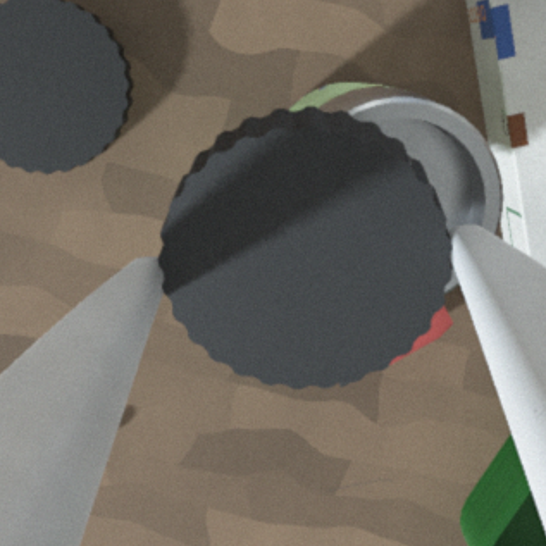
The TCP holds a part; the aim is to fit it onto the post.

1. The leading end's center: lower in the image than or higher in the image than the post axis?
Lower
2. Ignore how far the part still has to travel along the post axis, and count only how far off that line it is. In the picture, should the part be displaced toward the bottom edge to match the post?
No
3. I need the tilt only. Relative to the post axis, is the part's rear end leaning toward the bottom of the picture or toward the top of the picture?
Down
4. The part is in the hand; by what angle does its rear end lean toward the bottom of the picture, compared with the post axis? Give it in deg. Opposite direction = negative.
13
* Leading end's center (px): (304, 240)
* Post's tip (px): (397, 206)
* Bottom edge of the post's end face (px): (393, 305)
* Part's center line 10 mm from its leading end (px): (303, 263)
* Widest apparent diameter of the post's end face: 209 px
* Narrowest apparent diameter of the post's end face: 198 px
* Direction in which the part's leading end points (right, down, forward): [0.07, -0.44, 0.89]
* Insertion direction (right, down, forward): [-0.01, -0.24, 0.97]
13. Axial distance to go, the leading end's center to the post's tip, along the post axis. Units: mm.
Unclear from nearly end-on: roughly 12 to 30 mm. A look from the side would settle it.
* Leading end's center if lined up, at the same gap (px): (413, 220)
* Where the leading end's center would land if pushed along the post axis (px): (298, 224)
